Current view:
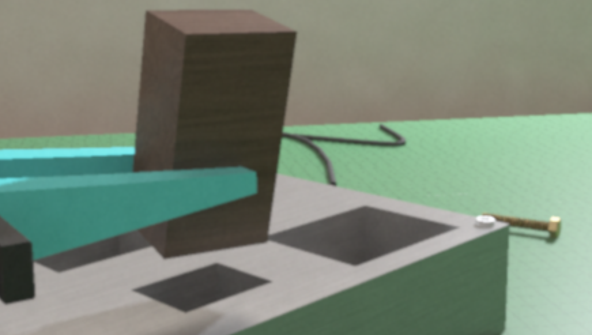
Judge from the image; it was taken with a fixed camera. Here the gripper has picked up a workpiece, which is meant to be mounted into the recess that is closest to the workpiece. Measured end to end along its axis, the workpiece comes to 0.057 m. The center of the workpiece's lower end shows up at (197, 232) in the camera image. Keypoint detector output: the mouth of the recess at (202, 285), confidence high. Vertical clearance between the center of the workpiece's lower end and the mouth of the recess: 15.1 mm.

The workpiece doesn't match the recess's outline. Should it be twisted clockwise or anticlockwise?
anticlockwise
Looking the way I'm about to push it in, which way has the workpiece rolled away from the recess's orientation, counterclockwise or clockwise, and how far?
Clockwise, 13°.
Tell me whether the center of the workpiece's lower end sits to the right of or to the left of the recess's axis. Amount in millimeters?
0.9 mm left
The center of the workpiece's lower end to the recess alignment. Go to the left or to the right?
right
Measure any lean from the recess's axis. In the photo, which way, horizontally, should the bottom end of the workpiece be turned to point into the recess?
Right
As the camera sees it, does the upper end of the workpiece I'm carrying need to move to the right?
No
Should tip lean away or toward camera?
toward
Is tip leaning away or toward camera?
away
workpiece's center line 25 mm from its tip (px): (207, 143)
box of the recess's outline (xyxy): [130, 262, 273, 313]
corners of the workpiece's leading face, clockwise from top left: (128, 221), (226, 207), (267, 243), (163, 259)
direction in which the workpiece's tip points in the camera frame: [-0.11, 0.93, 0.34]
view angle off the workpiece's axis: 63°
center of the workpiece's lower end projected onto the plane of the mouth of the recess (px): (199, 287)
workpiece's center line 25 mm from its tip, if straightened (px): (194, 138)
